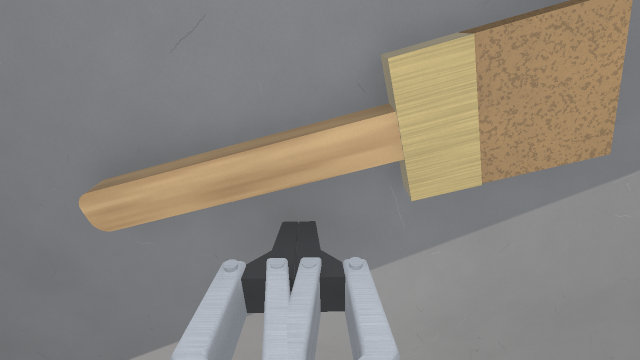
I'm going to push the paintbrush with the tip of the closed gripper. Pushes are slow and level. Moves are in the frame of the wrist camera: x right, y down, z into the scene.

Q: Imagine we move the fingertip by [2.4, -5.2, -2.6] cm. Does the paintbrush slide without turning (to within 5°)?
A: No
